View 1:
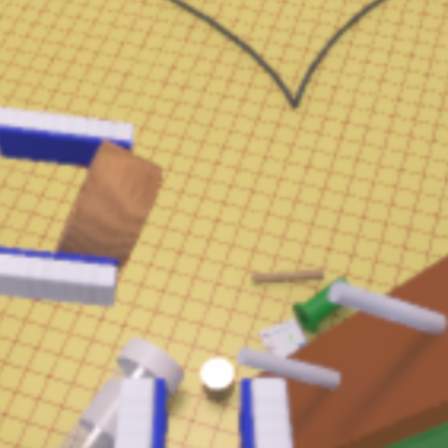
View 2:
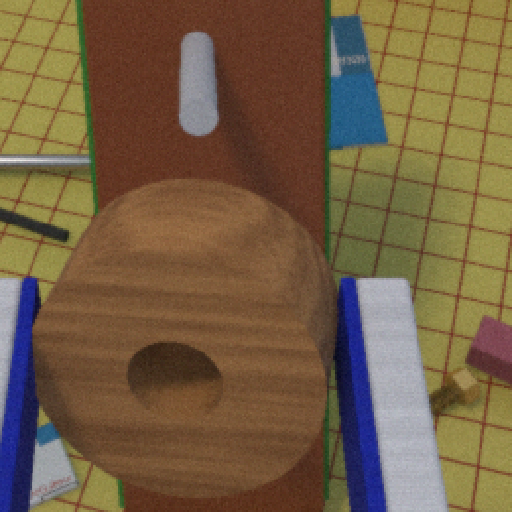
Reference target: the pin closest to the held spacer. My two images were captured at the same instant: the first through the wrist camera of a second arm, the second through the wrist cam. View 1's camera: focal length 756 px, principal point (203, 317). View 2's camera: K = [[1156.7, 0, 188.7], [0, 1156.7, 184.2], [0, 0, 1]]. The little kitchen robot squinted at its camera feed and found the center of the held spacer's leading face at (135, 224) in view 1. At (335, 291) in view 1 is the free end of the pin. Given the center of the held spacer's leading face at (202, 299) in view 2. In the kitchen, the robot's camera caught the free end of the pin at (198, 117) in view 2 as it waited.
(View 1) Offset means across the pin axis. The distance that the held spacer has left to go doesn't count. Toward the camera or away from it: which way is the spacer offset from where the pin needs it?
Toward
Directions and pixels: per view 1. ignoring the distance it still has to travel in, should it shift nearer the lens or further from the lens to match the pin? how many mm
further from the lens, 1.5 mm
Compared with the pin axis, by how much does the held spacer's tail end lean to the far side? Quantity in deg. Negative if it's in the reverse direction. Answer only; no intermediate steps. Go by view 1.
10
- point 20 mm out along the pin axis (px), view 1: (284, 275)
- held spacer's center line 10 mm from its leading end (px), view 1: (103, 209)
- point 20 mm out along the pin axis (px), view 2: (199, 158)
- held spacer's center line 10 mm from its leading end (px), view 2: (187, 344)
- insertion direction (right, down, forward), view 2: [0.00, -0.41, 0.91]
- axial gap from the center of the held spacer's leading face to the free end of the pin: 71.9 mm
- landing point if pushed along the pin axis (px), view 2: (198, 108)
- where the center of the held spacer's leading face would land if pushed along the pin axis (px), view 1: (338, 289)
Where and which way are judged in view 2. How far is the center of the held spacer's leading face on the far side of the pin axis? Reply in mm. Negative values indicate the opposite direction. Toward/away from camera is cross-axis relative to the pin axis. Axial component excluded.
-1.8
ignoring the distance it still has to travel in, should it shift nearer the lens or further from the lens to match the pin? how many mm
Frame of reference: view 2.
further from the lens, 1.8 mm
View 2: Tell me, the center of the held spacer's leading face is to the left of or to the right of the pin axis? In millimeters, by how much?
0.0 mm
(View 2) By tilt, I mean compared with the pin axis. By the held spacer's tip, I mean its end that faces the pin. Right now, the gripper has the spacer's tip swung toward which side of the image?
Right
